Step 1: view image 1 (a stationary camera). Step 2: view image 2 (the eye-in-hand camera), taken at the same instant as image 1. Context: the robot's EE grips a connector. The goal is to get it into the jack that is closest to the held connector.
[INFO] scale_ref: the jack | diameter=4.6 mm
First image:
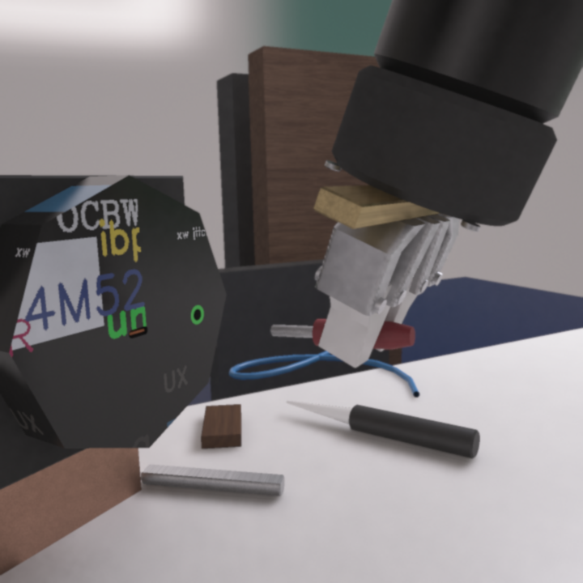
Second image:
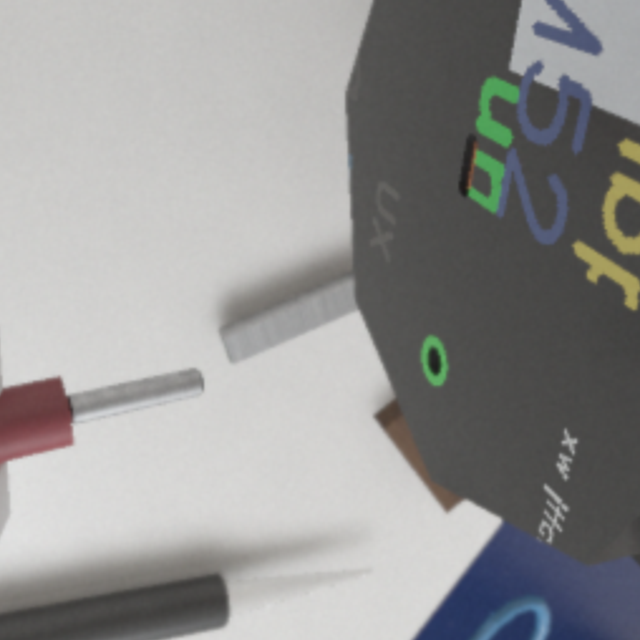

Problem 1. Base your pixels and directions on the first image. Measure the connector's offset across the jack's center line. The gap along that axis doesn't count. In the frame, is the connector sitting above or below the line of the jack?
Below
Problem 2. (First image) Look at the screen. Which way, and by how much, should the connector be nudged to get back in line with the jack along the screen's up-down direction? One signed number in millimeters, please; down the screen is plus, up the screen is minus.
-2.2 mm
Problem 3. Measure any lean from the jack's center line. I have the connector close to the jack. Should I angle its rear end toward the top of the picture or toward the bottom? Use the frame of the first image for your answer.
Bottom
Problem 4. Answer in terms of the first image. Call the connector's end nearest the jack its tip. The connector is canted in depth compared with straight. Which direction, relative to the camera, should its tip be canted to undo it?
Away from the camera
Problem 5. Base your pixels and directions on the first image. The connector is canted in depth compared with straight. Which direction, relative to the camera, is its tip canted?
Toward the camera
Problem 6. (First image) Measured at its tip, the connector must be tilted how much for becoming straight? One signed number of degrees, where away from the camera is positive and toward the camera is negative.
+3°
